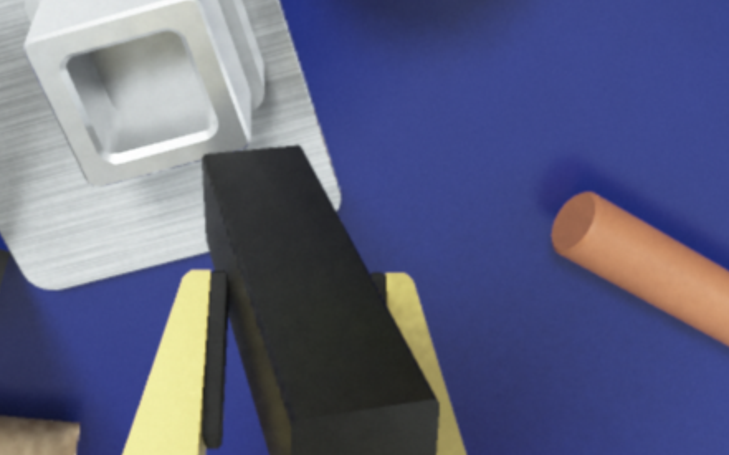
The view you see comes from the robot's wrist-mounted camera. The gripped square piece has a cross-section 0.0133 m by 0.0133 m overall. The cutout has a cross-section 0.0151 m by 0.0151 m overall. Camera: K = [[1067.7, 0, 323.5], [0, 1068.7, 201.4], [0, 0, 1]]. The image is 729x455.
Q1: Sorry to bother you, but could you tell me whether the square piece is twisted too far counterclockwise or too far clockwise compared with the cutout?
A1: Clockwise

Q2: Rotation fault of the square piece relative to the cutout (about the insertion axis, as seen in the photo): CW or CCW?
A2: CW

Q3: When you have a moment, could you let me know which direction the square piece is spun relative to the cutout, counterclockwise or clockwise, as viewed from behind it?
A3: Clockwise

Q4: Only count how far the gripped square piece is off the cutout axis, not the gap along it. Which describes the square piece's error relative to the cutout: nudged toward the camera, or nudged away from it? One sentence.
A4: It's nudged away from the camera.

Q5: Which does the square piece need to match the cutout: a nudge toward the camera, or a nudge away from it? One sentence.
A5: It needs a nudge toward the camera.

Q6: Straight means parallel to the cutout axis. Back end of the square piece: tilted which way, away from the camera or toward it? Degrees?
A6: Toward the camera, 8°

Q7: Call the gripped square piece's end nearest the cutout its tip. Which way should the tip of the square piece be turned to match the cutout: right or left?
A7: Right

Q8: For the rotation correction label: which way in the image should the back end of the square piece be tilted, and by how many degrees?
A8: Left, 9°

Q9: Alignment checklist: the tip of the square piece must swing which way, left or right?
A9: right

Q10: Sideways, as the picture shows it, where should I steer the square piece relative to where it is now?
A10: Further left

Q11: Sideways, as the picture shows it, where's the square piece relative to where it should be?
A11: Too far right

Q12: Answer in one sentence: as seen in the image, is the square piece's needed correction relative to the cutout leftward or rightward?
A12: Its needed correction is leftward.
